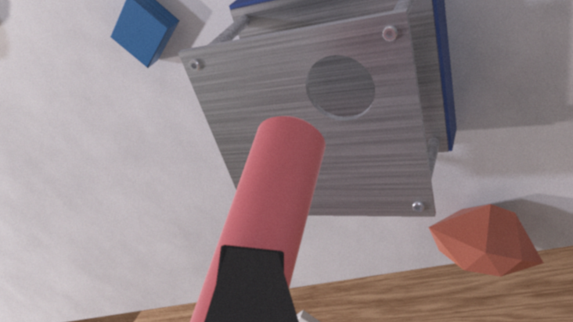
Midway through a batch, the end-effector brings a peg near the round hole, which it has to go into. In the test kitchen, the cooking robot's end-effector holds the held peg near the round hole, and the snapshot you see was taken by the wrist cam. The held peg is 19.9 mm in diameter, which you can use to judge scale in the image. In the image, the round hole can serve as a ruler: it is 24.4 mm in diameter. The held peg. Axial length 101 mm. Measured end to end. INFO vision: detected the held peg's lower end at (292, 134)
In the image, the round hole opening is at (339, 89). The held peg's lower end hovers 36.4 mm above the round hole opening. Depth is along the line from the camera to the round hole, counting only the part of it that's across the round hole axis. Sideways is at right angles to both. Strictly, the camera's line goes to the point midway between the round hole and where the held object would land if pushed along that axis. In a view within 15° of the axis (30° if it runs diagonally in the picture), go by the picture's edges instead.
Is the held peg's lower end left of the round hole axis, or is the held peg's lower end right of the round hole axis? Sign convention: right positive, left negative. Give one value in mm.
-5.0
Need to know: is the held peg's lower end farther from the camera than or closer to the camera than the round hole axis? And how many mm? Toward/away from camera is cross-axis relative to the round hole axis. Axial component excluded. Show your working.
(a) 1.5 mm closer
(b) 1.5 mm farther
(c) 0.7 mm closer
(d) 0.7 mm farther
Tip at (292, 134), round hole at (339, 89)
Gap along the axis ≈ 36.4 mm
Pushed straight in, it lands at (328, 78)
Its miss has a component of 3.9 px closer to the camera
Scale that way ≈ 2.61 px/mm
Offset = 3.9 / 2.61 = 1.5 mm
Answer: a
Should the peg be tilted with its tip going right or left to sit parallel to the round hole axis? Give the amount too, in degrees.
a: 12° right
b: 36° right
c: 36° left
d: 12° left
a
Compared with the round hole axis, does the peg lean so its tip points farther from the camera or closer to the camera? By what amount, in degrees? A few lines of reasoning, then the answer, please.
Tip at (292, 134)
30 mm back along its center line: (265, 224)
If it were straight, that would be at (251, 199)
The difference has a component of 18.6 px farther from the camera
At about 2.66 px/mm, that's 18.6 / 2.66 = 7.0 mm
Its back end leans asin(7.0 / 30) = 13° that way, so its tip points closer to the camera
Answer: closer, 13°
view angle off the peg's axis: 53°
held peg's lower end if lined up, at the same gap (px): (305, 147)
